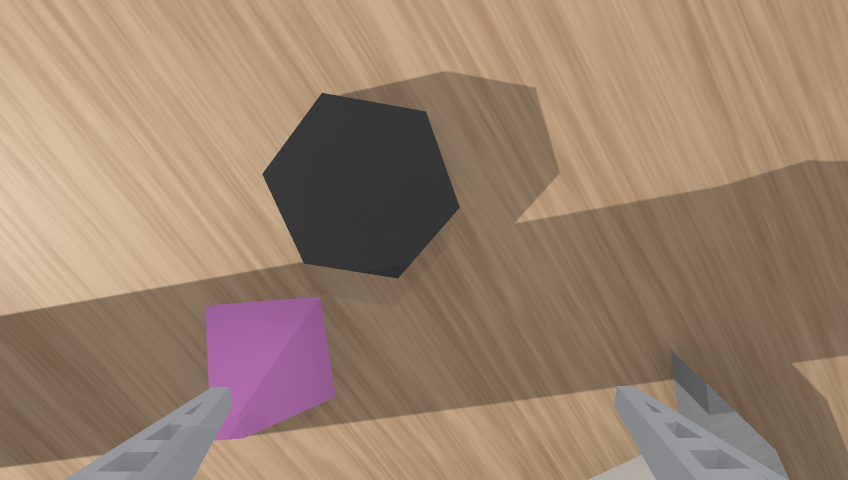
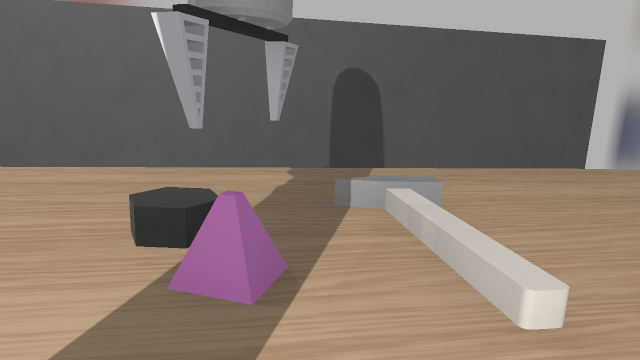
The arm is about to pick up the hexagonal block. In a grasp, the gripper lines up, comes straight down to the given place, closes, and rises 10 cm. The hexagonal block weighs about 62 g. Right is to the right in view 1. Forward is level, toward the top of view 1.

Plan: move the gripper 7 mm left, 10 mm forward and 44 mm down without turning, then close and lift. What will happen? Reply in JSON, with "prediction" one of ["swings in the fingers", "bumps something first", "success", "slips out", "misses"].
{"prediction": "misses"}

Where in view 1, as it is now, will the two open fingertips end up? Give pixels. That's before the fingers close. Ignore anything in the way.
(261, 287) and (542, 287)

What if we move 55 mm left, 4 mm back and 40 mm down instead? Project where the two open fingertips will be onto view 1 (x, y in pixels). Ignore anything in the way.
(108, 333) and (392, 332)

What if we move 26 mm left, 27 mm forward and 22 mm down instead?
(151, 260) and (494, 259)

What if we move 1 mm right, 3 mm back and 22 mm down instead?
(267, 358) and (587, 357)

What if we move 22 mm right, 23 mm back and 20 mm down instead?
(343, 421) and (652, 420)

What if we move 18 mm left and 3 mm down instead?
(160, 389) and (534, 388)
